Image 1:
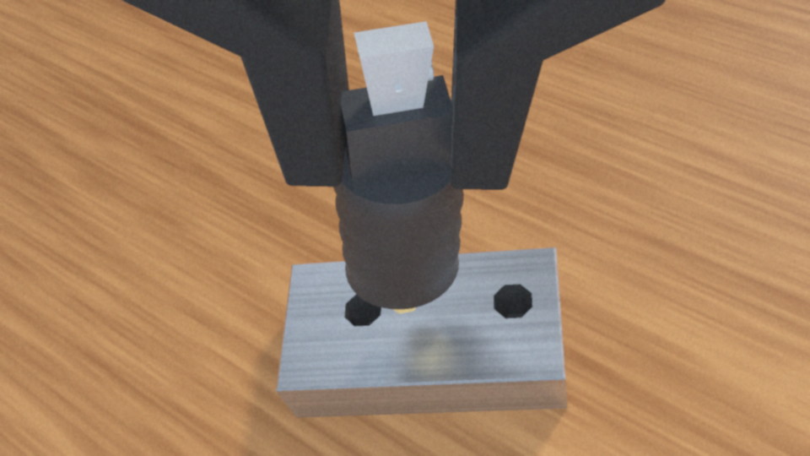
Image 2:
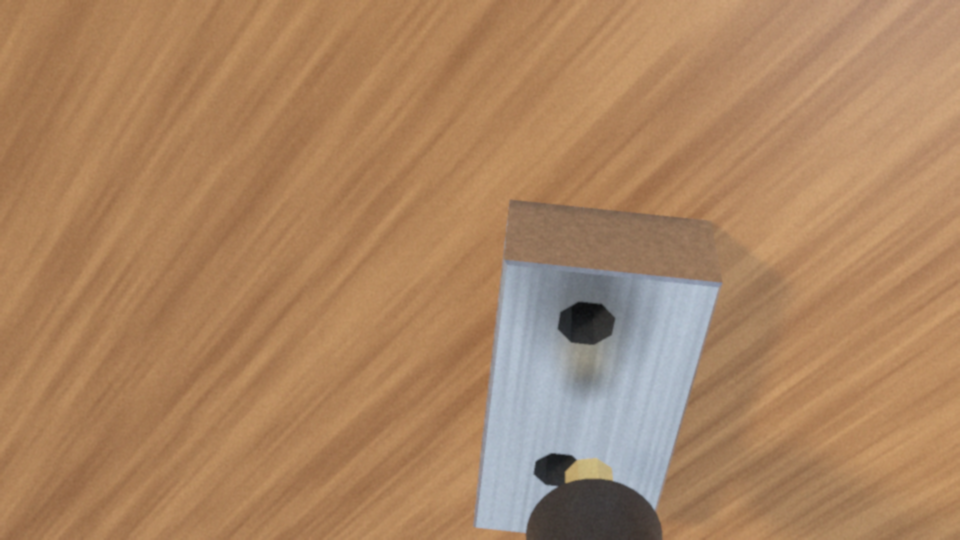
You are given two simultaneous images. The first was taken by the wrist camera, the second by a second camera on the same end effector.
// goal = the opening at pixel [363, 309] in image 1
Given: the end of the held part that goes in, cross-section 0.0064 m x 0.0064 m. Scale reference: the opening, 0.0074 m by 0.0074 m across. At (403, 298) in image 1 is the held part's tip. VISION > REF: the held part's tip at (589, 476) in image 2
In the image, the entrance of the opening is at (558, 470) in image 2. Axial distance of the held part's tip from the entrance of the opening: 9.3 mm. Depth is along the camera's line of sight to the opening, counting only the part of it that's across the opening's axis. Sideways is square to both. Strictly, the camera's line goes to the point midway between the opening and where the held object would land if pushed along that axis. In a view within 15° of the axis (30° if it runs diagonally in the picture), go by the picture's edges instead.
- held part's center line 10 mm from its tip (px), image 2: (593, 526)
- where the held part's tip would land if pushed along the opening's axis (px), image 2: (588, 427)
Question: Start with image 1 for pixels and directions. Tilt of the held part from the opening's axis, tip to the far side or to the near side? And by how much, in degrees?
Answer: far side, 4 degrees
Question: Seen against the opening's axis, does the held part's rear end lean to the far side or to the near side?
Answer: near side
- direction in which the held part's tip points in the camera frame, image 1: [0.02, 0.54, 0.84]
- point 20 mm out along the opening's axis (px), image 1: (338, 257)
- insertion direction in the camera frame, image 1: [0.18, 0.55, 0.82]
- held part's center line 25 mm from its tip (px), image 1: (400, 225)
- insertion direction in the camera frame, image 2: [0.07, -0.61, 0.79]
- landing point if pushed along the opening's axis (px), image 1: (412, 320)
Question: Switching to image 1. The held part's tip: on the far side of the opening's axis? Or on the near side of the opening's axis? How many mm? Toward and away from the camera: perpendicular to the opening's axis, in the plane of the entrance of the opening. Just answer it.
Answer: near side, 7 mm
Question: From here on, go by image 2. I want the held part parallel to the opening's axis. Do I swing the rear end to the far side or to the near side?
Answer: far side
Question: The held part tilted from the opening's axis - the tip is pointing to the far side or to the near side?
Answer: far side
